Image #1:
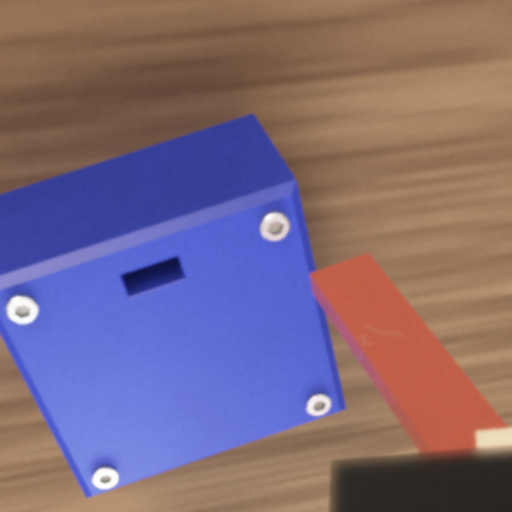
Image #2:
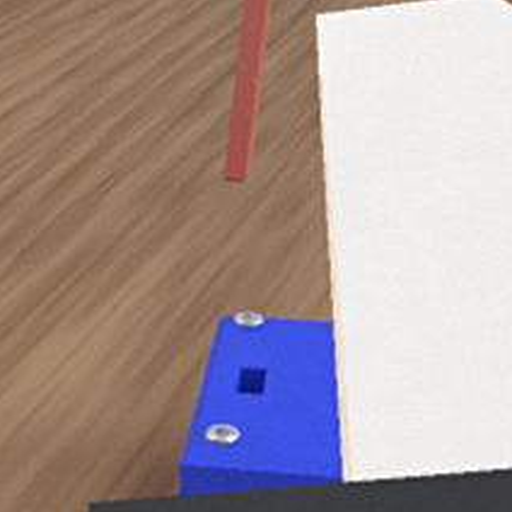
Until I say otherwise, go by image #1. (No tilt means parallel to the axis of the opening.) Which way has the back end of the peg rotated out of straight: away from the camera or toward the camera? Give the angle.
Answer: Away from the camera, 4°
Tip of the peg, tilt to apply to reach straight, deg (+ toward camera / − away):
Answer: -4°
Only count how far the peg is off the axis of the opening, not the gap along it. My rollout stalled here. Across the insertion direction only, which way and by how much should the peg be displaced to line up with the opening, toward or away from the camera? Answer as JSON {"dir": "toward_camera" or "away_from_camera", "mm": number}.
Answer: {"dir": "away_from_camera", "mm": 2.7}
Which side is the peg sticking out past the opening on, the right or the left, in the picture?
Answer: right
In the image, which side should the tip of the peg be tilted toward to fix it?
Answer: Right
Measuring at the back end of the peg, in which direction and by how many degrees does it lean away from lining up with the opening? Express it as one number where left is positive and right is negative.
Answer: -4°
